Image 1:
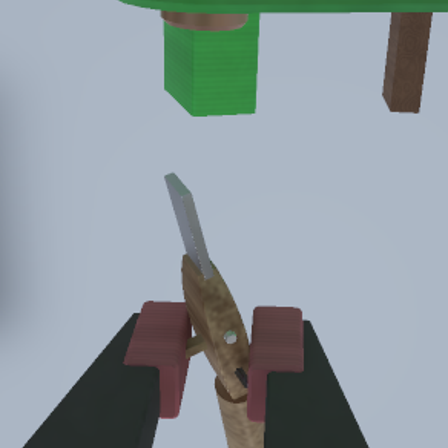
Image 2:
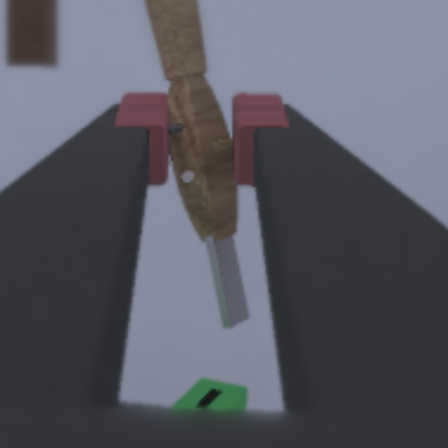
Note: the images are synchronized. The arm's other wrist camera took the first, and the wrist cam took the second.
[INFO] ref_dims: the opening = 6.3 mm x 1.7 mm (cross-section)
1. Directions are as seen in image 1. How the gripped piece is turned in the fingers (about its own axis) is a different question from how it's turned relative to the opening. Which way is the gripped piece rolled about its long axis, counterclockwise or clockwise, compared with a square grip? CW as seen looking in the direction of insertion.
Clockwise

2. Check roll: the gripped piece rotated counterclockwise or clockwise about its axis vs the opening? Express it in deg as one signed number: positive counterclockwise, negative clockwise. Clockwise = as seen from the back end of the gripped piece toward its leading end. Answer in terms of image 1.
-4

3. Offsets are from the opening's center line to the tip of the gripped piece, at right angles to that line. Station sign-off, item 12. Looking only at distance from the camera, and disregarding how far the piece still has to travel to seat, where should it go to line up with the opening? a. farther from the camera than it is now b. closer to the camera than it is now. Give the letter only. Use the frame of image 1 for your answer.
b

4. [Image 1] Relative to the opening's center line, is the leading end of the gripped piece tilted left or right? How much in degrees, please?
Left, 13 degrees

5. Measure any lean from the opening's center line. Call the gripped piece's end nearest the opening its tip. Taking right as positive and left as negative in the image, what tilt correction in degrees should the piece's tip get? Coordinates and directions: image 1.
13°

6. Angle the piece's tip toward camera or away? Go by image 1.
away

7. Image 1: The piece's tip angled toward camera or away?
toward
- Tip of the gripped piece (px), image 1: (177,183)
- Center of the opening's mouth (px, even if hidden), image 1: (208,100)
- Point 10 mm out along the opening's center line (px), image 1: (207,185)
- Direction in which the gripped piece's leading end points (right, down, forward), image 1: [-0.15, -0.74, -0.66]
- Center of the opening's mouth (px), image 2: (208,398)
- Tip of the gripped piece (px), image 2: (236,323)
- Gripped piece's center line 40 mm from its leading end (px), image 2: (178,35)
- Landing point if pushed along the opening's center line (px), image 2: (235,395)
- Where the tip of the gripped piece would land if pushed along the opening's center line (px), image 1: (177,95)
